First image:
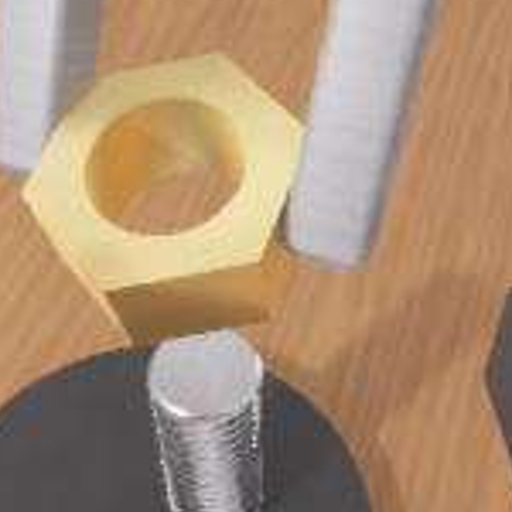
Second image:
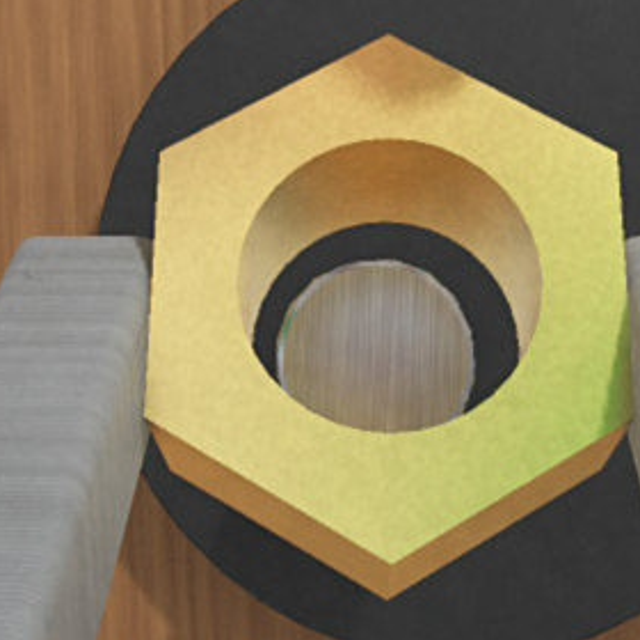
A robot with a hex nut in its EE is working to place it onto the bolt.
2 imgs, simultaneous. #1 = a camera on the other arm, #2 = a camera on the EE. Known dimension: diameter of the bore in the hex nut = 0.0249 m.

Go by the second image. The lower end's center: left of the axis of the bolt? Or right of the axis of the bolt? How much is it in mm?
Right, 1.0 mm
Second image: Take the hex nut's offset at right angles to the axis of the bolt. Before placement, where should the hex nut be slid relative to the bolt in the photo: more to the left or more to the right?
It should be slid more to the left.
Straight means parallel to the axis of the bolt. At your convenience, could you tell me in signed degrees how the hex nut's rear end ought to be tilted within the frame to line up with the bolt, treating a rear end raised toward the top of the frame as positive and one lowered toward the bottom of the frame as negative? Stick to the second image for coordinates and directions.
-14°
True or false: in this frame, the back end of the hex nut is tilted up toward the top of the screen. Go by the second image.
True
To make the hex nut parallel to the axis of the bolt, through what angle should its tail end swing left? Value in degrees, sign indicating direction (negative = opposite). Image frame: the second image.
1
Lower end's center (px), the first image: (188, 232)
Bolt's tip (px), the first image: (204, 368)
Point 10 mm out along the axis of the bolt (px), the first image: (202, 339)
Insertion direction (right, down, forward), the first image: [0.05, 0.64, 0.77]
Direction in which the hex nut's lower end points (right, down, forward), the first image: [0.15, 0.46, 0.88]
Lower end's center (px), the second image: (385, 348)
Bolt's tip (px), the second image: (375, 359)
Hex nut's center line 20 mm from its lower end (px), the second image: (389, 281)
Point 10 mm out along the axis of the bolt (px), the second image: (375, 356)
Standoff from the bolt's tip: 40.4 mm
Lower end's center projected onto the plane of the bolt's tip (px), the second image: (384, 360)
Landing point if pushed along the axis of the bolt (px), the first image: (200, 366)
